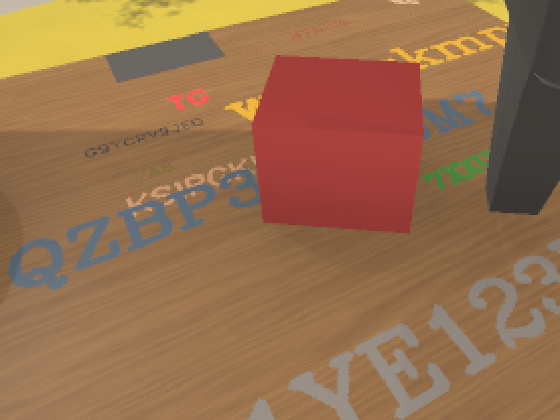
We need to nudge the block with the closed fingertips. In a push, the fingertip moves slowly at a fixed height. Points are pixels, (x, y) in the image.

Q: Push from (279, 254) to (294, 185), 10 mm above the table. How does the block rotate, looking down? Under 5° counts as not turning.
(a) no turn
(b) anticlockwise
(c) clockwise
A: c
